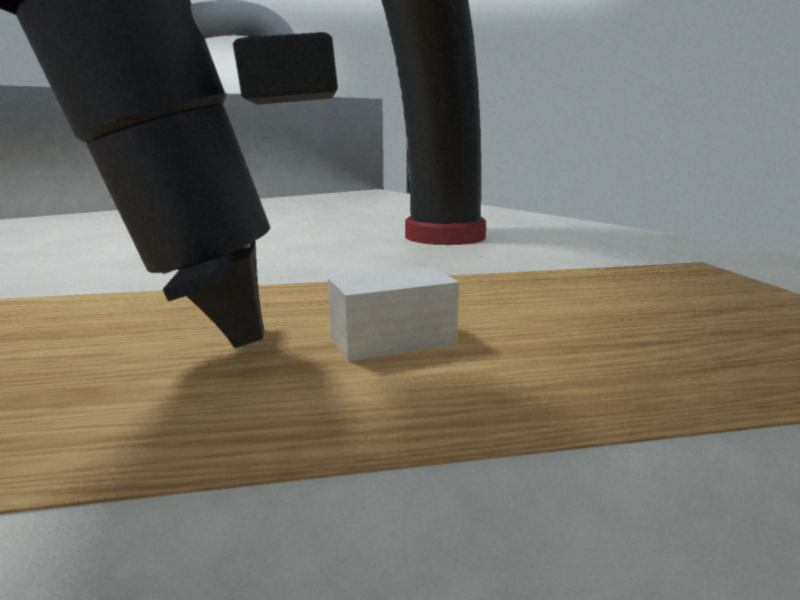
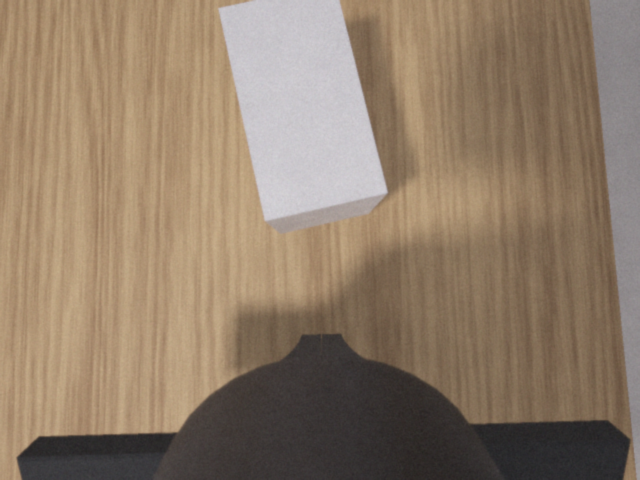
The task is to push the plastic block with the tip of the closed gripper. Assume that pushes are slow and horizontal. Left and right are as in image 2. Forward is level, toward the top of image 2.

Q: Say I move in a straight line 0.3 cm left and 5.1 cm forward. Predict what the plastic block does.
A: It slides along with almost no turn.

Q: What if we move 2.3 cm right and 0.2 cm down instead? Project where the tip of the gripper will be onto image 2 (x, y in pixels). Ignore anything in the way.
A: (387, 352)

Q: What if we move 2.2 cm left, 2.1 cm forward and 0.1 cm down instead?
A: (259, 291)
